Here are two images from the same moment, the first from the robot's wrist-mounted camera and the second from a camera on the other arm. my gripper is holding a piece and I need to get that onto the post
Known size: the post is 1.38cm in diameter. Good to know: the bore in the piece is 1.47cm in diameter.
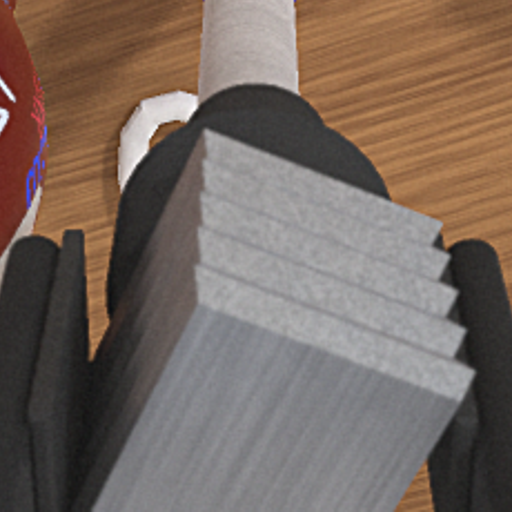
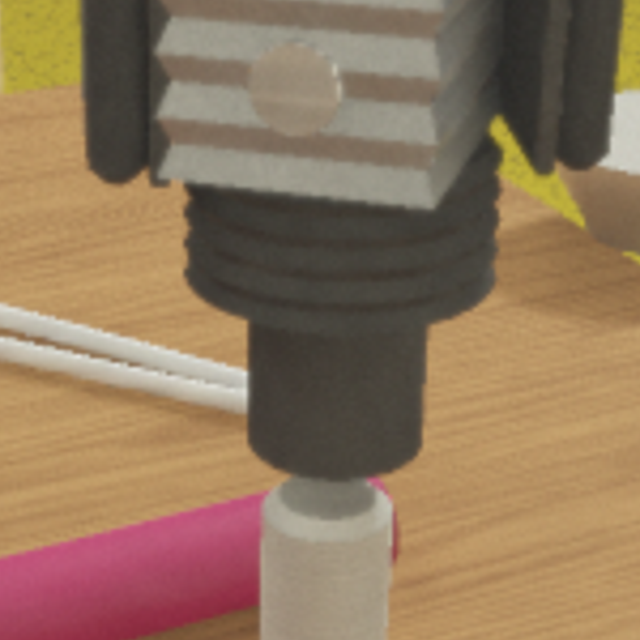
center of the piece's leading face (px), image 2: (334, 441)

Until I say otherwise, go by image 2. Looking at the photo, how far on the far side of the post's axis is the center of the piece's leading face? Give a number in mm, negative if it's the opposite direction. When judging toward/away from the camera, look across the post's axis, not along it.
3.2

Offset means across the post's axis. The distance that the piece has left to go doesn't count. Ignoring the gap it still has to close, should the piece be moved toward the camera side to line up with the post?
Yes
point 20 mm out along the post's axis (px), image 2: (333, 321)

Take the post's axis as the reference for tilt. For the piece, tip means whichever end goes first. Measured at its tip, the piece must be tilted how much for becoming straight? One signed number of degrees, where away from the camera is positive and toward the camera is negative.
+2°

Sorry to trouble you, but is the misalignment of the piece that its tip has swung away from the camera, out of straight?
No
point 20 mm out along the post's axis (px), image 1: (246, 240)
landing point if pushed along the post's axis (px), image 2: (333, 479)
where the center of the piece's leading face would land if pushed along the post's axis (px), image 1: (255, 129)
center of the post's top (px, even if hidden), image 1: (247, 150)
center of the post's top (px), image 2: (327, 494)
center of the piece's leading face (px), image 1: (255, 147)
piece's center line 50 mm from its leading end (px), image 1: (254, 413)
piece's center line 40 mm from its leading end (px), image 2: (345, 69)

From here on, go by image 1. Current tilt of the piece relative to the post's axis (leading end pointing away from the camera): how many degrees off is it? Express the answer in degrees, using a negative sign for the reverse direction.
2

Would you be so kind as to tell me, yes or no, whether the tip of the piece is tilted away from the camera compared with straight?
Yes

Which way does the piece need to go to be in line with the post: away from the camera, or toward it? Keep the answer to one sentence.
It needs to go away from the camera.

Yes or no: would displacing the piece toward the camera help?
No
